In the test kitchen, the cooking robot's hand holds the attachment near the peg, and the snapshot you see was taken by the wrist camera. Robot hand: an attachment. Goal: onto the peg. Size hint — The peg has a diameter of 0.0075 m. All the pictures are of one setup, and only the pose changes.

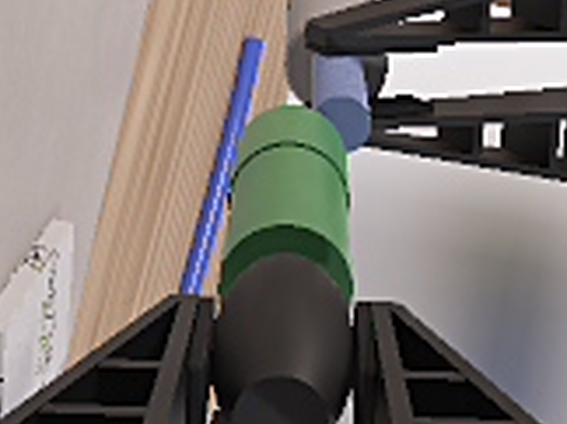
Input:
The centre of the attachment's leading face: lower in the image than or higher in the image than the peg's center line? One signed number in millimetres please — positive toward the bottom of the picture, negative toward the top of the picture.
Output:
4.1

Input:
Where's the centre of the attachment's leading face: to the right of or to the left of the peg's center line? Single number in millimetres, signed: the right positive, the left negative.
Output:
-6.4

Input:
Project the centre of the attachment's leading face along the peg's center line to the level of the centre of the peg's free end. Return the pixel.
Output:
[290, 156]

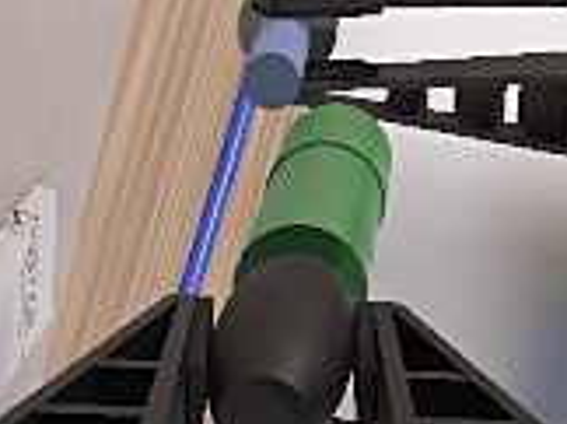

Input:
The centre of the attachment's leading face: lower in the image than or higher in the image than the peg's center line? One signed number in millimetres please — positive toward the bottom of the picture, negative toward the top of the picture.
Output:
7.8

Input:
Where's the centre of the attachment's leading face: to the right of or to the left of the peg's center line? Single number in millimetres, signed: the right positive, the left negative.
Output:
8.7

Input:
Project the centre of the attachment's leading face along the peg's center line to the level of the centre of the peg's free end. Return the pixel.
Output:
[338, 141]

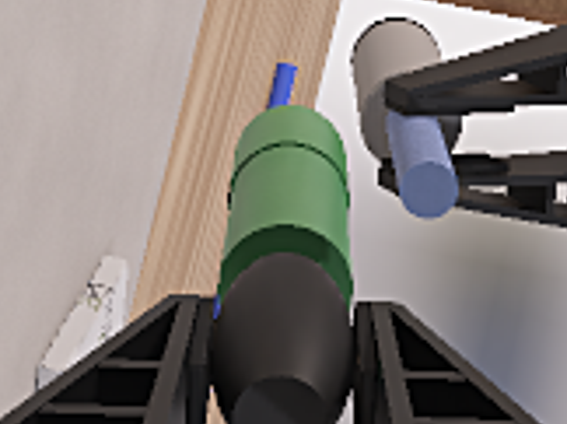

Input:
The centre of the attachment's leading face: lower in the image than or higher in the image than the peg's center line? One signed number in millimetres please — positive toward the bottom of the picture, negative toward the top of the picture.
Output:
-4.3

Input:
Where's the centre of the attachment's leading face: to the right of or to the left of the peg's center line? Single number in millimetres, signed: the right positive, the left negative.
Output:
-17.6

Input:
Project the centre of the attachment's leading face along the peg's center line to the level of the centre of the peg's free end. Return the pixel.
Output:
[290, 157]

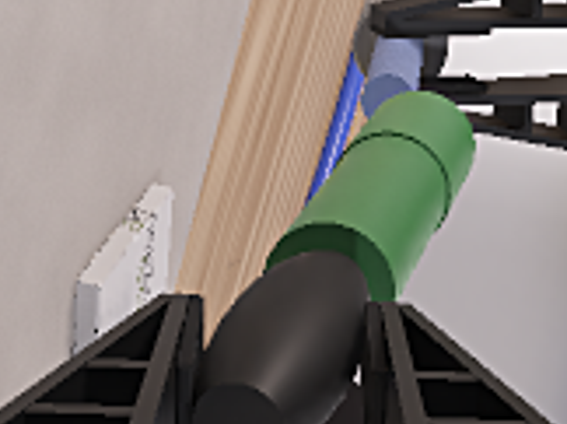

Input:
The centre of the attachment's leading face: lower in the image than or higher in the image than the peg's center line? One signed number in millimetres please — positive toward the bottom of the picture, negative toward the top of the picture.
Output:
0.1

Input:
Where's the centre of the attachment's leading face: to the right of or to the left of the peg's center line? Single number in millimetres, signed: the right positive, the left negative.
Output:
5.1

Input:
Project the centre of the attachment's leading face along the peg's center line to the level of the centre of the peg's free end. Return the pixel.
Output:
[425, 102]

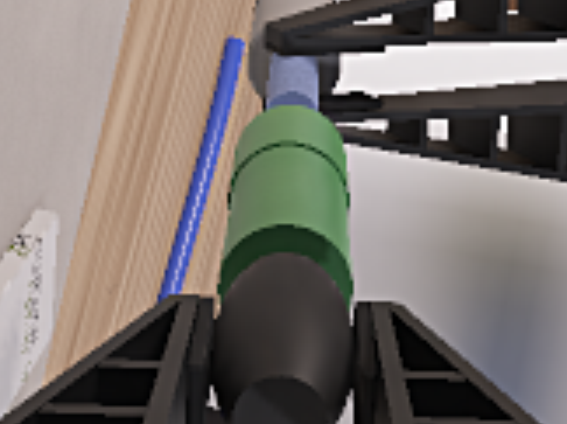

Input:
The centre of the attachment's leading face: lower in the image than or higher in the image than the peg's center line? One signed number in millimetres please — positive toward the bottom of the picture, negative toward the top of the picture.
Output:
0.0

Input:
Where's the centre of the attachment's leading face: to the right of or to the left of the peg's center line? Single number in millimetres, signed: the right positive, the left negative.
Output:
0.0

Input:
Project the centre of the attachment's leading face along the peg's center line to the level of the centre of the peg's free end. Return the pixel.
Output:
[291, 118]

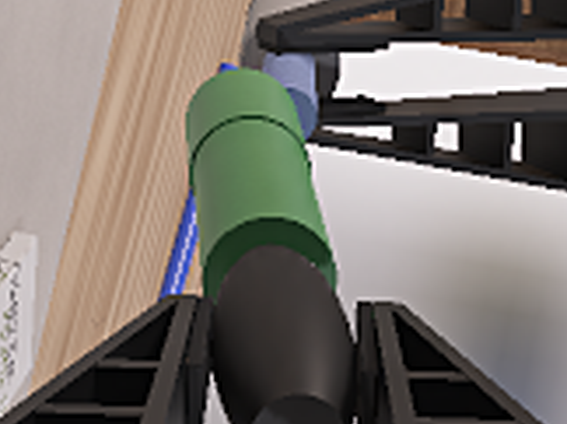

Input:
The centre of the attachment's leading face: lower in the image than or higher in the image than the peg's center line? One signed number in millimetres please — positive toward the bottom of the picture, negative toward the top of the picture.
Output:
0.5

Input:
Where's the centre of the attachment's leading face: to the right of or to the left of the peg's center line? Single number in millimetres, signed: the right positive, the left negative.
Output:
-5.6

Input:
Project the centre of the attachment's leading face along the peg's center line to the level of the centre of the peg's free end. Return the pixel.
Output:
[241, 121]

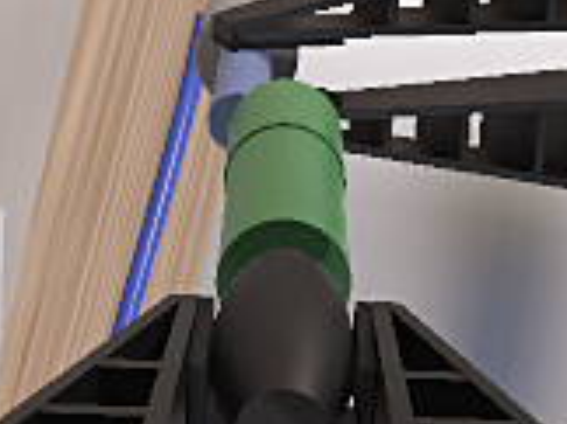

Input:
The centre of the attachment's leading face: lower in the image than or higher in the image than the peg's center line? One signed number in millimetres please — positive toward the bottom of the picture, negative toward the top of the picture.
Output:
1.0

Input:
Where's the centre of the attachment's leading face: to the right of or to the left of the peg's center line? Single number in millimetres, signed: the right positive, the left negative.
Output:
6.0

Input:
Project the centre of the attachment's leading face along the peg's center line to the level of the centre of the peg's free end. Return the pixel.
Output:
[285, 130]

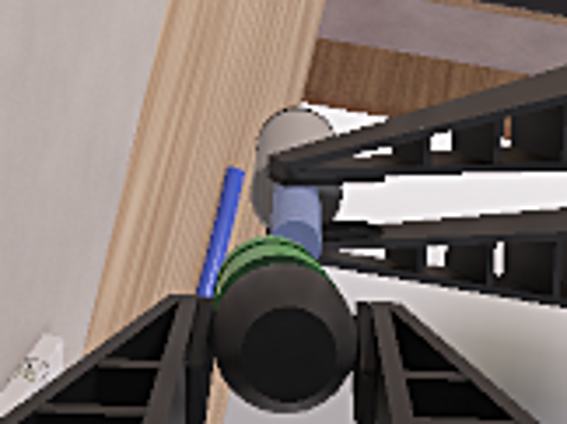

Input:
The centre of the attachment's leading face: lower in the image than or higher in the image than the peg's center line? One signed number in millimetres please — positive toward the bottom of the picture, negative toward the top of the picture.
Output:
-0.6

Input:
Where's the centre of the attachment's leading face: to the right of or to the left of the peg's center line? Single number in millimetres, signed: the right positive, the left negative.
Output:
-3.2

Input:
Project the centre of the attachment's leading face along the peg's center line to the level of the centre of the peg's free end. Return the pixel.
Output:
[273, 242]
